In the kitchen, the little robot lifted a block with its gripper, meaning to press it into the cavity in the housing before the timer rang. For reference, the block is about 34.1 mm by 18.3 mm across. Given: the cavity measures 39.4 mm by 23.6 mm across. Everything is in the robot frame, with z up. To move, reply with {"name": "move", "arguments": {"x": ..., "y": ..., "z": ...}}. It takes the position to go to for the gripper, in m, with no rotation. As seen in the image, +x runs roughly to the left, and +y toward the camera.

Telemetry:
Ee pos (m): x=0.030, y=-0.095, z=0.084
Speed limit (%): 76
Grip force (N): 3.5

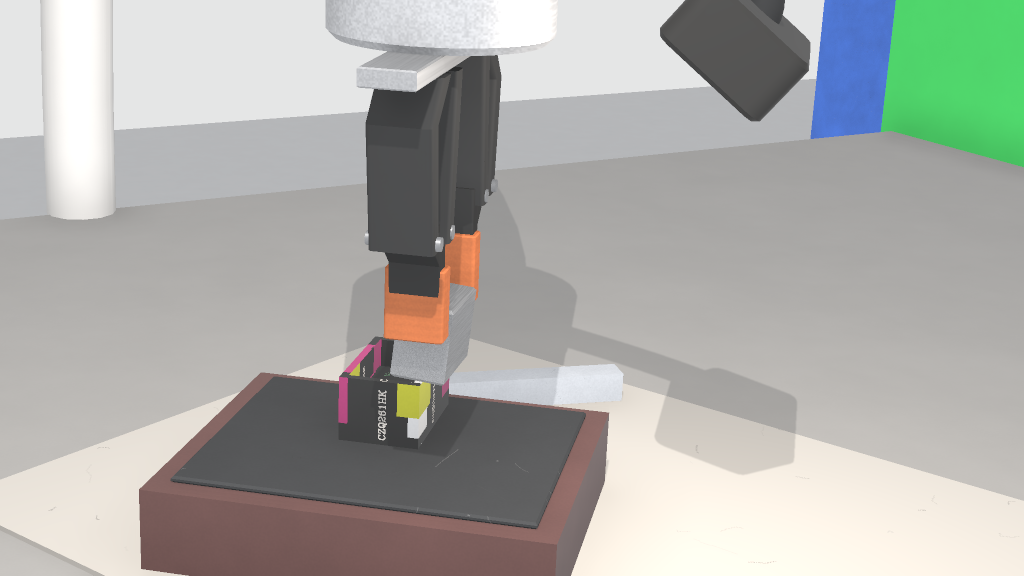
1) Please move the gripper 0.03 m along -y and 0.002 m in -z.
{"name": "move", "arguments": {"x": 0.030, "y": -0.125, "z": 0.082}}
